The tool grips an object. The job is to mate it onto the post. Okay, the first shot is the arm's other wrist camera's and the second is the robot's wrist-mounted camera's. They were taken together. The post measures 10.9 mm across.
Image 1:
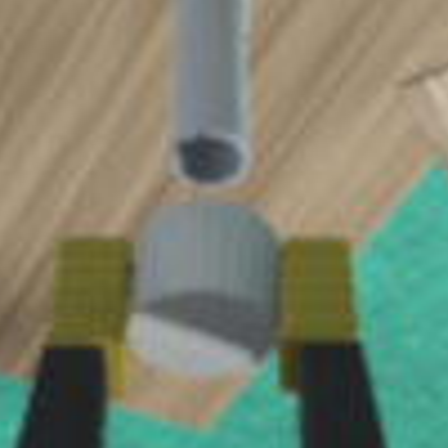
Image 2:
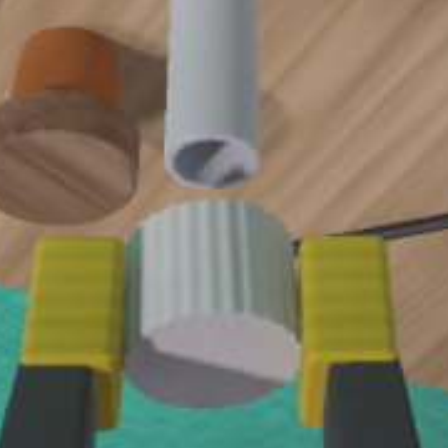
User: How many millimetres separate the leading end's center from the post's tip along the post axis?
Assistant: 12.6 mm
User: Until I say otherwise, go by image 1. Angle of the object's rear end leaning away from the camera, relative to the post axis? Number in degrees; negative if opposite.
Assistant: 4
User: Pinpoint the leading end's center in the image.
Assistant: [208, 244]
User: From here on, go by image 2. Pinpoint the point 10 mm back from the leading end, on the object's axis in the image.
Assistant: [212, 334]
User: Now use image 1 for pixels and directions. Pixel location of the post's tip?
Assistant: [209, 160]
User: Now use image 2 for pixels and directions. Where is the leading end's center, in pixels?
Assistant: [209, 250]
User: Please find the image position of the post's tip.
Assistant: [211, 163]
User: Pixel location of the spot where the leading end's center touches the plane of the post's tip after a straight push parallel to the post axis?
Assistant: [211, 151]
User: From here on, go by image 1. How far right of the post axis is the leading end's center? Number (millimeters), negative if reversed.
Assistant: 0.1
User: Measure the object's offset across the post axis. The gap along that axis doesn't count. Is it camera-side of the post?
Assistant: No.
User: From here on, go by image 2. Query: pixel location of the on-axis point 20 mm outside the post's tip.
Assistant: [209, 325]
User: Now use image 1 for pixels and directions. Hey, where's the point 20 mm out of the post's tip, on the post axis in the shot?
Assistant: [207, 279]
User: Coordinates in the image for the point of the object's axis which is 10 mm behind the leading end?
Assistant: [203, 312]
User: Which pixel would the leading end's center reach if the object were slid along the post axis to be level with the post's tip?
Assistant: [209, 172]
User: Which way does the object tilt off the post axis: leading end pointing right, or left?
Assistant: Right
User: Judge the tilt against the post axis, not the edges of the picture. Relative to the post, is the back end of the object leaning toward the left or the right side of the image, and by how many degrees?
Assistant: Toward the left side, 3 degrees
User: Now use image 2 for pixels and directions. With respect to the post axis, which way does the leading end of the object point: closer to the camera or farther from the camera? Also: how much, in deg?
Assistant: Farther, 4 degrees
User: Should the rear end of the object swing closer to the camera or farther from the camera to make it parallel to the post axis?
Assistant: Farther
